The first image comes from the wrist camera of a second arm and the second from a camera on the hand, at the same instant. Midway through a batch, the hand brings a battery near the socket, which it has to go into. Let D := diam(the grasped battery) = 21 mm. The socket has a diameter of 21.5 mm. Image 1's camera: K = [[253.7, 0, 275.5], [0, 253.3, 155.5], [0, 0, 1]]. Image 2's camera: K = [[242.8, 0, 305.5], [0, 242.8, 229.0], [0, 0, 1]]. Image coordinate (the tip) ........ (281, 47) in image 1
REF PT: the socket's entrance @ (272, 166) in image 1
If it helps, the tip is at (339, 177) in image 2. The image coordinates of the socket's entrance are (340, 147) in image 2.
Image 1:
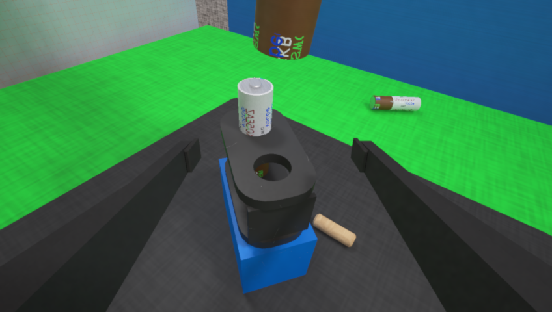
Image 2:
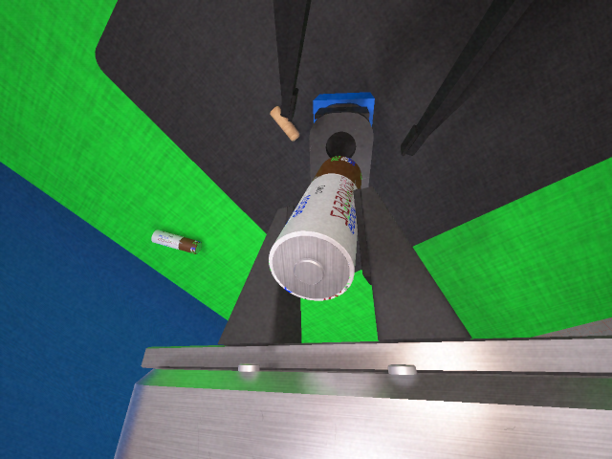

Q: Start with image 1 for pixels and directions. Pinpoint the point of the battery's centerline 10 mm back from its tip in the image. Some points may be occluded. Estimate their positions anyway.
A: (285, 17)
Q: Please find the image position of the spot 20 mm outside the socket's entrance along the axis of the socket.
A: (274, 139)
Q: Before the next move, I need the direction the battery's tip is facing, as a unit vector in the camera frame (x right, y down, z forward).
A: [-0.14, 0.69, 0.71]
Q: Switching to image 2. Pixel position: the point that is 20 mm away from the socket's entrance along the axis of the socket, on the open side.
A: (339, 155)
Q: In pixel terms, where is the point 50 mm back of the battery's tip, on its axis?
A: (323, 228)
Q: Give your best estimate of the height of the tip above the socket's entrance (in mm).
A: 66.9 mm
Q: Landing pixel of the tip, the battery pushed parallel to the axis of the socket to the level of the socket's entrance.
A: (342, 141)
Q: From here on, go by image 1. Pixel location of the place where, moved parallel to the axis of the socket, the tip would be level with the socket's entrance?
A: (272, 172)
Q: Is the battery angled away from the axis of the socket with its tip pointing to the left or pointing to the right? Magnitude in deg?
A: Left, 5.0°
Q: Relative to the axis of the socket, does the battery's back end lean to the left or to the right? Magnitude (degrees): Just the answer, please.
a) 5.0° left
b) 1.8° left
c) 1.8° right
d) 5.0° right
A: d
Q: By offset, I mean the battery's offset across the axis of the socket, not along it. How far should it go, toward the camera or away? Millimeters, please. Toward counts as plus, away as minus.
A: -4.1 mm
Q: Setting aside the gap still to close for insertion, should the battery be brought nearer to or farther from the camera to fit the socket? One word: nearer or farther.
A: farther
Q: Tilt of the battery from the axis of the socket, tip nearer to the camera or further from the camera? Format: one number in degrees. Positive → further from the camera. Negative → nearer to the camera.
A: 2.4
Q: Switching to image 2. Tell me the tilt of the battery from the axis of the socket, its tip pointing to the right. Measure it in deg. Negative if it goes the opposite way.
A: 4.0
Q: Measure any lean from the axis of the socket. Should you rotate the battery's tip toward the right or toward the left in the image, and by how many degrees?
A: Toward the left, 4.0°
